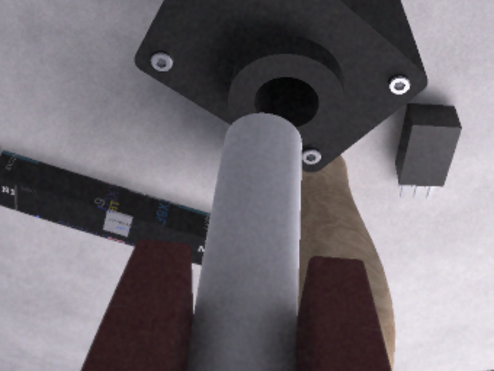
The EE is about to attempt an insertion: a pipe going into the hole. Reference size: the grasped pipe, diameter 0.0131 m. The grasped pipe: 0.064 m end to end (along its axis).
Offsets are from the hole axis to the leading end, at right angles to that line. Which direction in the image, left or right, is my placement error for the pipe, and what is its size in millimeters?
Left, 3.7 mm
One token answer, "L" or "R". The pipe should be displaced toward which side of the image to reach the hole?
R
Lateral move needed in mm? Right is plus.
3.7 mm
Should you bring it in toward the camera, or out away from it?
Out away from it
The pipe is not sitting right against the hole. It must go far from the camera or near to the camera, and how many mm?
Far from the camera, by 5.5 mm.
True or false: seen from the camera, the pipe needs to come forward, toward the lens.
False
